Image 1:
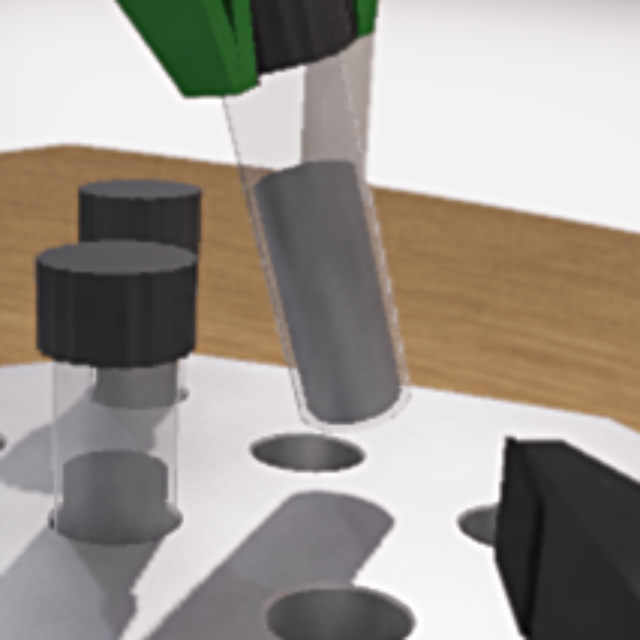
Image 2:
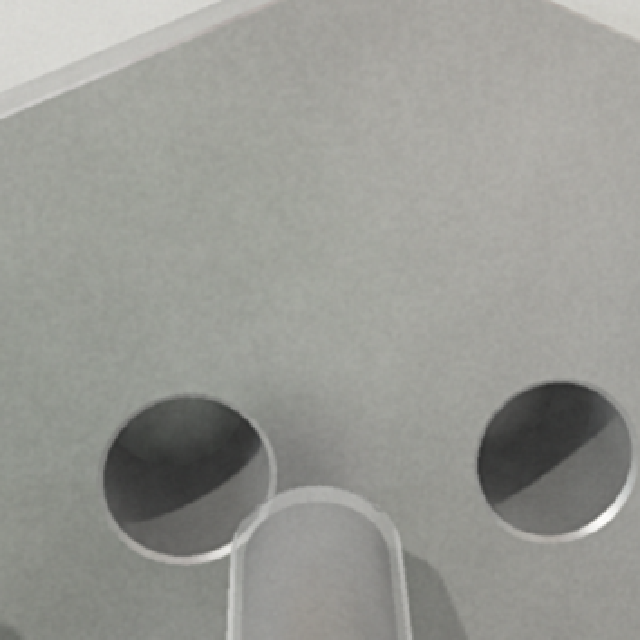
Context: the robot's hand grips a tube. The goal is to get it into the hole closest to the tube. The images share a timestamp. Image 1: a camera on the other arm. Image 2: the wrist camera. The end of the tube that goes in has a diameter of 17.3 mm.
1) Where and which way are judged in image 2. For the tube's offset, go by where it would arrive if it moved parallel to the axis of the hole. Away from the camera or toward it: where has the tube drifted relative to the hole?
Away from it
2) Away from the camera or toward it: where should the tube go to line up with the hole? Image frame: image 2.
Toward it
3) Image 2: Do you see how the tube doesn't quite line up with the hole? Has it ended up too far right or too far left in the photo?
It's ended up too far right.
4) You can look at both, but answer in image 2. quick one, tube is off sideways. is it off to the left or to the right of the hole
to the right
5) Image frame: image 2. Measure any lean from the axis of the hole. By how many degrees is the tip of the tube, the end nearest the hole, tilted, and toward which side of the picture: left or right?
9.9° to the right
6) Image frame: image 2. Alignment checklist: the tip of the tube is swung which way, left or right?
right
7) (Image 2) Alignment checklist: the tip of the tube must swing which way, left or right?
left
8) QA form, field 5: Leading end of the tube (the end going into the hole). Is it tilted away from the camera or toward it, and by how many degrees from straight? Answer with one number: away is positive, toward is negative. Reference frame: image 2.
-14.1°
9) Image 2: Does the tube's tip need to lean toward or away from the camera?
It needs to lean away from the camera.
